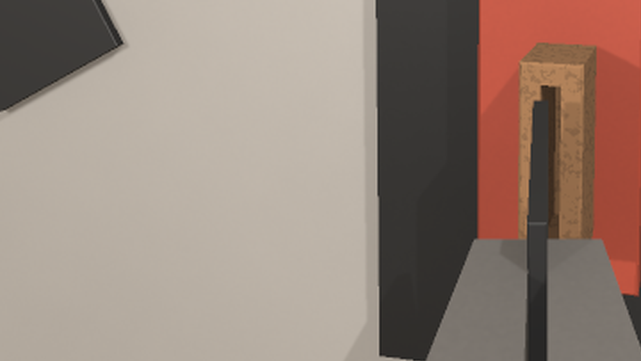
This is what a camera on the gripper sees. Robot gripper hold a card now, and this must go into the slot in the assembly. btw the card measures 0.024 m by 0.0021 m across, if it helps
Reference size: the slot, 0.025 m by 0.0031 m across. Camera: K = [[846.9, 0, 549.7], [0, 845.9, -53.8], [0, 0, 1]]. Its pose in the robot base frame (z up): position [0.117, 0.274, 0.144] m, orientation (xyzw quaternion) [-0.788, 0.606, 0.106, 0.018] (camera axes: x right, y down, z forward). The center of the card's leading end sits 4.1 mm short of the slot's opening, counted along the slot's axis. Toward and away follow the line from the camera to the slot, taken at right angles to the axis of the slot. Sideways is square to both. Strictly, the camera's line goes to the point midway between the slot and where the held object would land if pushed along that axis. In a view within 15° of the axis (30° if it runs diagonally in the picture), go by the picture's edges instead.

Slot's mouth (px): [549, 168]
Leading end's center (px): [540, 178]
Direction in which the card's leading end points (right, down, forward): [0.00, -0.22, 0.98]
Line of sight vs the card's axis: 28°
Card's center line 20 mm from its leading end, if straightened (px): [507, 239]
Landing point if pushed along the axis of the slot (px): [546, 168]

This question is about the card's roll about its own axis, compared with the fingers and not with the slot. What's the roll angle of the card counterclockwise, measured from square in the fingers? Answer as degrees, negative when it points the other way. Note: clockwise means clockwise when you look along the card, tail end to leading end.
0

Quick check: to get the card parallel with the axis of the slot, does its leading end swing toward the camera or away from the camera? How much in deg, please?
1° away

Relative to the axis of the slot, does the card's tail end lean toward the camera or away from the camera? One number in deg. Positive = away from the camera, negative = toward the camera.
1

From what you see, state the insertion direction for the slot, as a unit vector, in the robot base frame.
[0.00, 0.00, -1.00]

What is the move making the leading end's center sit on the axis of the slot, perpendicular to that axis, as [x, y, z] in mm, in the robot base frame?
[0.1, -0.5, 0.0]

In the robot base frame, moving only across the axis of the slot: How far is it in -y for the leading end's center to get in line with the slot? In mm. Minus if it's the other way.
0

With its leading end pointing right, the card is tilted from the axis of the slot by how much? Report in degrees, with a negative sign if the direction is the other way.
-13

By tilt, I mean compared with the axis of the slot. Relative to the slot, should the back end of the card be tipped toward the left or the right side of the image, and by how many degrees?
Toward the left side, 13 degrees
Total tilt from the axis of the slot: 13°
